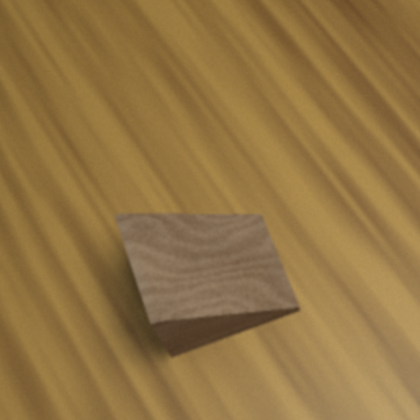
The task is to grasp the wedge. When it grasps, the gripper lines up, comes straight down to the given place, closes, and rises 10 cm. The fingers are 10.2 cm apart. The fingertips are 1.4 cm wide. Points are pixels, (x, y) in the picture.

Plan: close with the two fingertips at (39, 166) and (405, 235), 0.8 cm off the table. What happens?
It slips out of the fingers as they lift.
